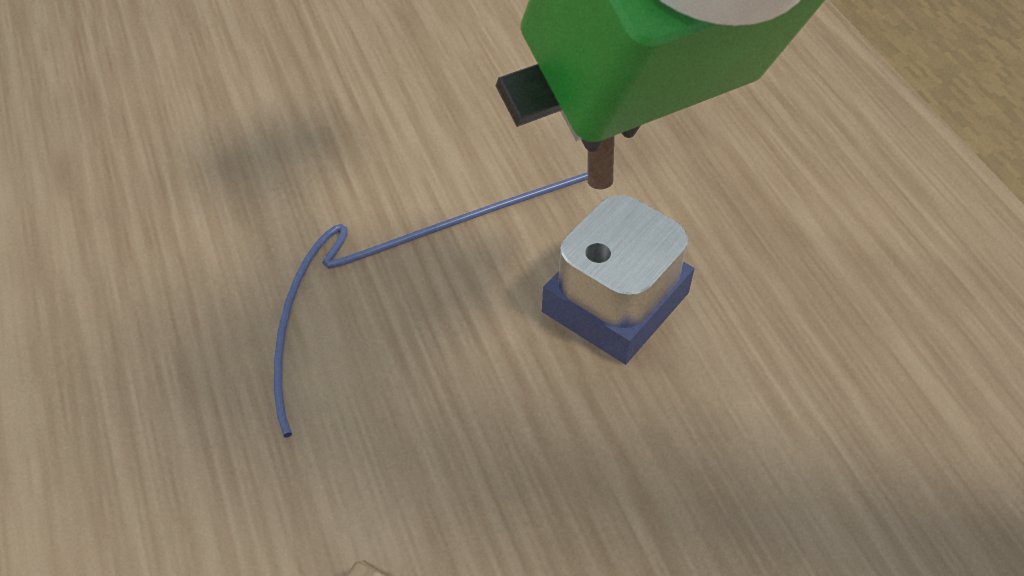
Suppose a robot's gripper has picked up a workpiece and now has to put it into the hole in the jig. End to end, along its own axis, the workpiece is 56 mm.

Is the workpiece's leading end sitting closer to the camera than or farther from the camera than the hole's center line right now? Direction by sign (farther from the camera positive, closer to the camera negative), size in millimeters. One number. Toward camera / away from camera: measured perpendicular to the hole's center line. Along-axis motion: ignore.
0
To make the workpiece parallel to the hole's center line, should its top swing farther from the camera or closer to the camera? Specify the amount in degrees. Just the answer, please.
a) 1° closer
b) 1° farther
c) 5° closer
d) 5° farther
c
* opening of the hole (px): (598, 252)
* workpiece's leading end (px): (600, 180)
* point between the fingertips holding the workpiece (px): (599, 122)
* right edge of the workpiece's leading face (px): (613, 181)
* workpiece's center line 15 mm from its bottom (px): (600, 148)
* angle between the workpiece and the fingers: 29°
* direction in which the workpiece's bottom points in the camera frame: [0.05, 0.69, 0.73]
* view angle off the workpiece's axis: 49°
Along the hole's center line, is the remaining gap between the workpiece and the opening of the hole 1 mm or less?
no
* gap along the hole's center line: 40 mm
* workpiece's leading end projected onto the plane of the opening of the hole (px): (592, 252)
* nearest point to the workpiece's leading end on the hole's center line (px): (606, 181)
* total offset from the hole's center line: 2 mm
